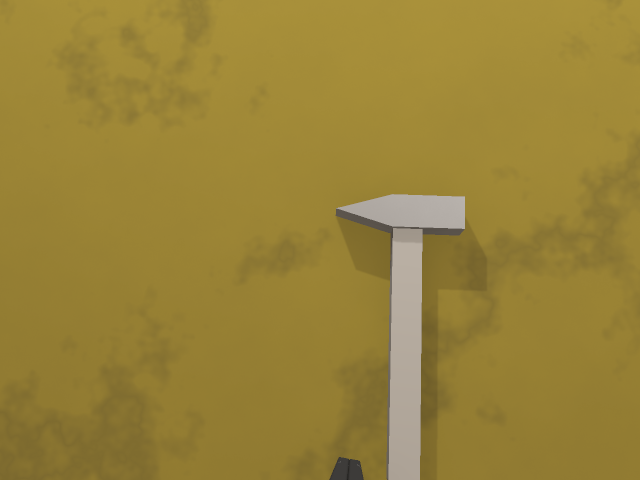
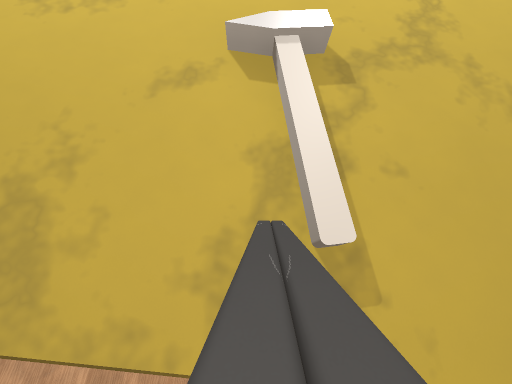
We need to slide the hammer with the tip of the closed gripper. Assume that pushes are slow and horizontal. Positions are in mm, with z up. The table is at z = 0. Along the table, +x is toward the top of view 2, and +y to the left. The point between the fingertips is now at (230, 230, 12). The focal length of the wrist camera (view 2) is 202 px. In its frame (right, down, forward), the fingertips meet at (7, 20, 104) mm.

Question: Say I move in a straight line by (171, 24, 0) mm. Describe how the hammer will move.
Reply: It slides, and turns clockwise by about 25° (seen from above).
